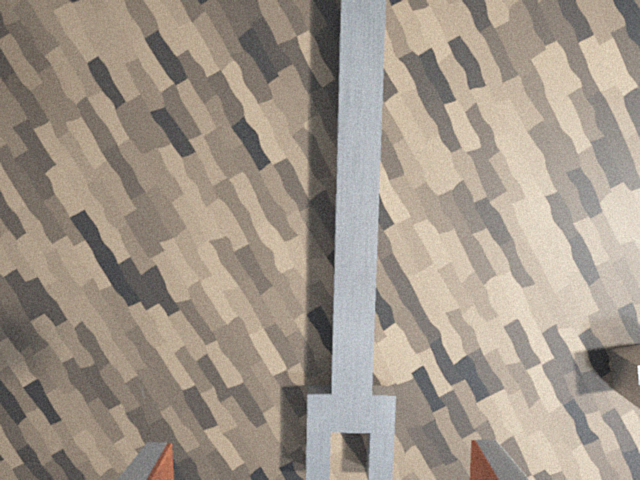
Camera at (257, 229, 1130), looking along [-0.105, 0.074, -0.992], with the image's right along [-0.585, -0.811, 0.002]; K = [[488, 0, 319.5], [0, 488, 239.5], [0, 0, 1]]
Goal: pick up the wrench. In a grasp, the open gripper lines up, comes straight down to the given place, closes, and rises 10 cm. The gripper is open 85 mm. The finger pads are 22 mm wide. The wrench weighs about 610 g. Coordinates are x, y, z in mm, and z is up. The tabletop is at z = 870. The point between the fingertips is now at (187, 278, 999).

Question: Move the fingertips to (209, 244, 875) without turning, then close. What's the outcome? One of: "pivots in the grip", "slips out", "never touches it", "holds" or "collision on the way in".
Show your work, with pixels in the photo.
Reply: Open fingertips: (270, 268) and (430, 267)
Their height above the table: 5 mm
Way in: clear.
The fingers overlap it by 7 mm from their tips.
Width at the pads: 21 mm
Once gripped, the pads press on it head-on.
Weight: about 610 g
Center of mass: (354, 268), 1 mm horizontally from the middle of where it's gripped
The pads can hold that.
Answer: holds

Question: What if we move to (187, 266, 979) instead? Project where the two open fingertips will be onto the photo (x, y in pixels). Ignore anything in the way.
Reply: (223, 419) and (483, 416)

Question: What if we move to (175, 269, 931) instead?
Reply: (255, 390) and (454, 388)
